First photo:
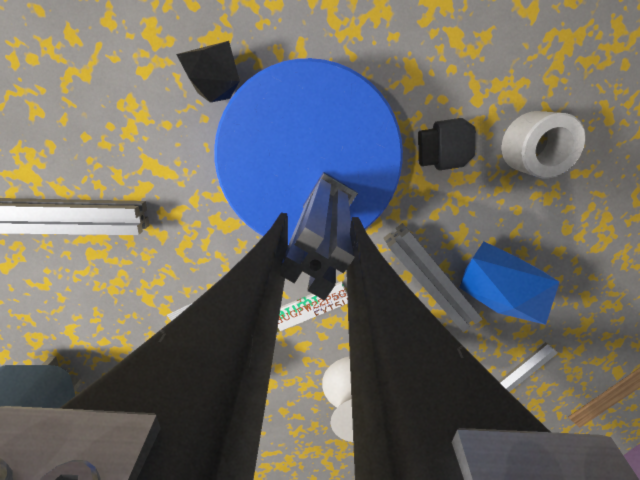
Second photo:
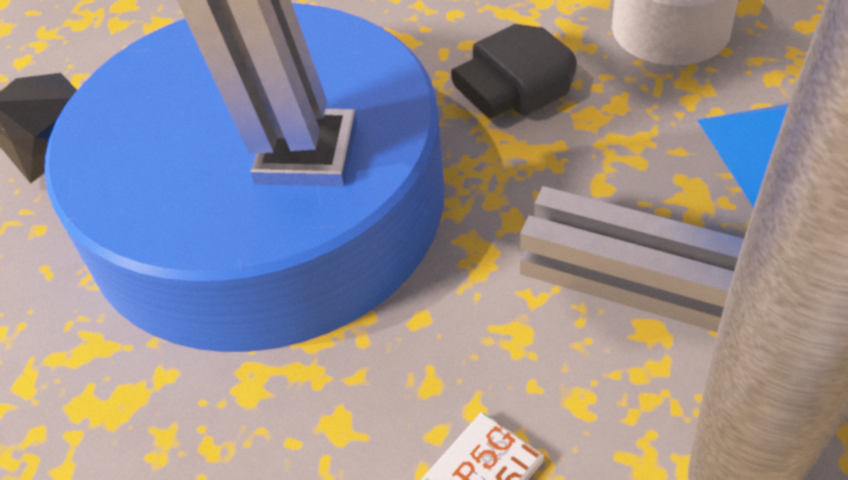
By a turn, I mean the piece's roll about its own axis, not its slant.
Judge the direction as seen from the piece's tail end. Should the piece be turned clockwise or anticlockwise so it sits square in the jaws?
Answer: anticlockwise
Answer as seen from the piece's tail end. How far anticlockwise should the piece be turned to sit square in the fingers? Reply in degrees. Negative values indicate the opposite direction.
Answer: 28
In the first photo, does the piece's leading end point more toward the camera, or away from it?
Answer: away
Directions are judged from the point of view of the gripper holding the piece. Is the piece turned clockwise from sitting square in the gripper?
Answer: yes
